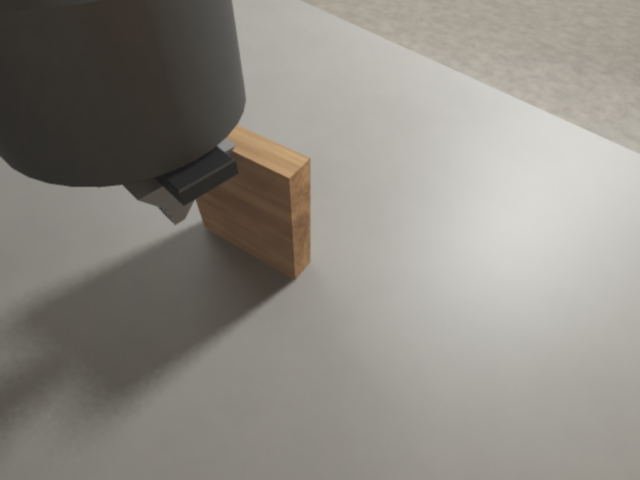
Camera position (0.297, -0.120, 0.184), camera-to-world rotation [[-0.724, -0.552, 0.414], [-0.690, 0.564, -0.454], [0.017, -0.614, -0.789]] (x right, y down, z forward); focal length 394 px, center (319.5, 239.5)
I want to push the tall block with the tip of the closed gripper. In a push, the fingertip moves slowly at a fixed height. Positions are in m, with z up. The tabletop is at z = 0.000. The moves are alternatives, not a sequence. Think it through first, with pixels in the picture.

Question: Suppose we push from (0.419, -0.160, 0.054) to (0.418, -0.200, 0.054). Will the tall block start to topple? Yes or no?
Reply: Center of mass: (247, 198)
Path: (174, 217) to (247, 172)
The push is 0.054 m up, and the edge of the base is 0.008 m past the center of mass.
Tipping takes table friction over about 0.1, and most tables have more.
Answer: Yes

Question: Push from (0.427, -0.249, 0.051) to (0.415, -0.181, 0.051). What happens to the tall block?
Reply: Center of mass: (247, 198)
Path: (305, 126) to (219, 201)
The push is 0.051 m up, and the edge of the base is 0.007 m past the center of mass.
Tipping takes table friction over about 0.1, and most tables have more.
Answer: It starts to tip over.
